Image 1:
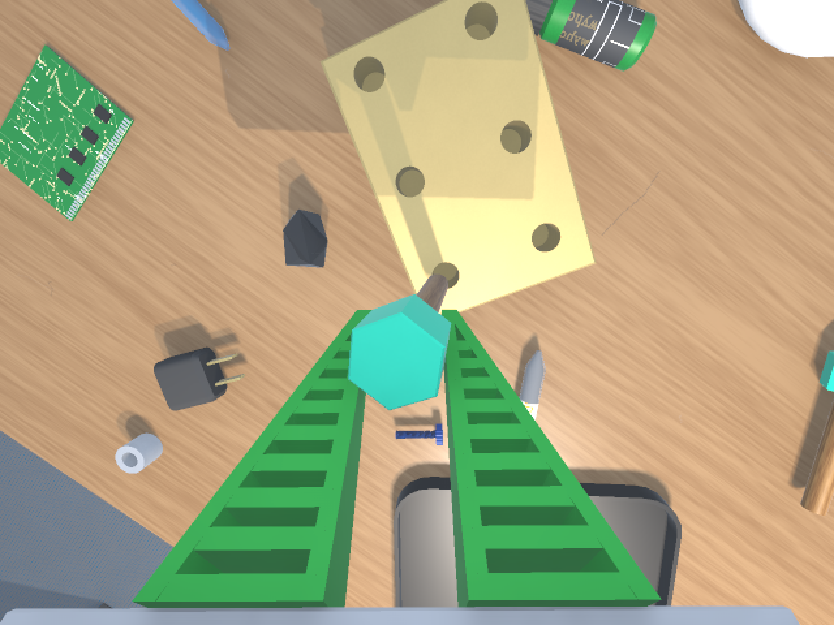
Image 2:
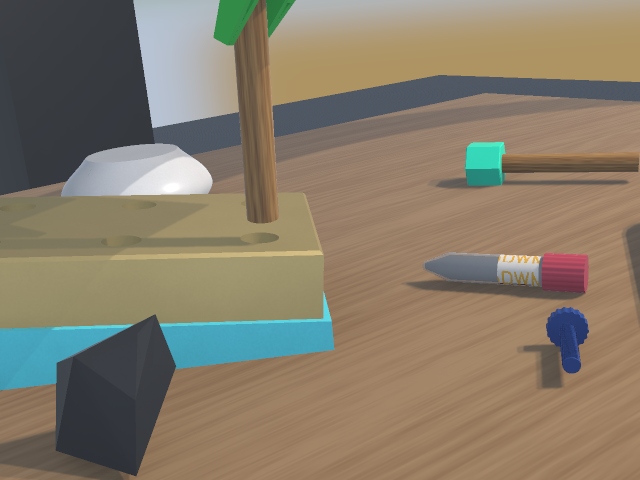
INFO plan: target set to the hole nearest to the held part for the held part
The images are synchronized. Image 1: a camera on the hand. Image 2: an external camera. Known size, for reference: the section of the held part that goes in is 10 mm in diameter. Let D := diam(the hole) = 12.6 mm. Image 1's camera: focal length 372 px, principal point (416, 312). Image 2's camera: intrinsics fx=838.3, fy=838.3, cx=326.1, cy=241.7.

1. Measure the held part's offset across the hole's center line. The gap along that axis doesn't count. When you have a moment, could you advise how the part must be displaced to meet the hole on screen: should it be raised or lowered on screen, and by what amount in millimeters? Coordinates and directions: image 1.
Raised, 2.8 mm

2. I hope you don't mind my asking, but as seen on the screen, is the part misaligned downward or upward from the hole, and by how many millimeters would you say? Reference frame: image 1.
Downward, 2.8 mm

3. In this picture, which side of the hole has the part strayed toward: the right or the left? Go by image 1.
It has strayed toward the left.

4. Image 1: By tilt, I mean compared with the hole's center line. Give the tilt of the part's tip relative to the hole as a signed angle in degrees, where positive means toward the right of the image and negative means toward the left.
+6.6°
